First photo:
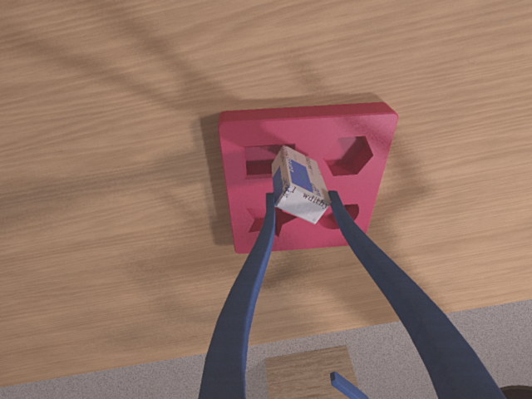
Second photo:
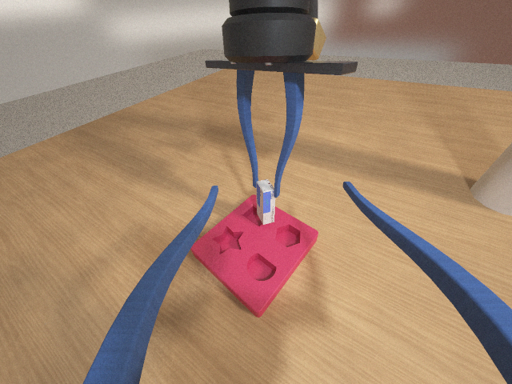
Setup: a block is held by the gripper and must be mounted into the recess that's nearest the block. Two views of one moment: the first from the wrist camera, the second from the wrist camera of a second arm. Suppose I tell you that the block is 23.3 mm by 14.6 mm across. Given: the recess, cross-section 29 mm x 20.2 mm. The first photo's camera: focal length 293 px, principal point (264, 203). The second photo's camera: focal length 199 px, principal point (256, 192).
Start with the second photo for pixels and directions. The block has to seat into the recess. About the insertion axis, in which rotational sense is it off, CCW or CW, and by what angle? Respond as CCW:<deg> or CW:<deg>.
CW:30
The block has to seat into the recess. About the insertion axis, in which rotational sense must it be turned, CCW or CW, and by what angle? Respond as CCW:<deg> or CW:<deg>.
CCW:30
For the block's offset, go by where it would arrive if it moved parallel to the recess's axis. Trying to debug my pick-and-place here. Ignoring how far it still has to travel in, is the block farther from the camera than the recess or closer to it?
Closer
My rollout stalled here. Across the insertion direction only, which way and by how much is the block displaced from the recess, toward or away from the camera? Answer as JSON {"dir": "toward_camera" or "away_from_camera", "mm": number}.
{"dir": "toward_camera", "mm": 10}
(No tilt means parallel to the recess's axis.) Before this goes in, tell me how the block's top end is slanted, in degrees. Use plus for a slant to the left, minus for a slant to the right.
-3°
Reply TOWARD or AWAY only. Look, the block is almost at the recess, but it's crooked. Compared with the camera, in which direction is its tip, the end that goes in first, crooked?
TOWARD
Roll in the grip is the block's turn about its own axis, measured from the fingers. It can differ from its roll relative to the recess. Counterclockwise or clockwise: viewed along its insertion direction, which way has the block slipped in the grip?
It has slipped clockwise in the grip.
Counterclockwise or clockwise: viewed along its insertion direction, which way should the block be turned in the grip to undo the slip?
It should be turned counterclockwise in the grip.
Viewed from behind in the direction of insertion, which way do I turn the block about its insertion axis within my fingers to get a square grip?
Anticlockwise
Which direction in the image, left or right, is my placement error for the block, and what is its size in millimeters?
Right, 12 mm
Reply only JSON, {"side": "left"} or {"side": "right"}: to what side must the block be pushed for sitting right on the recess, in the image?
{"side": "left"}
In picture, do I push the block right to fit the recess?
No
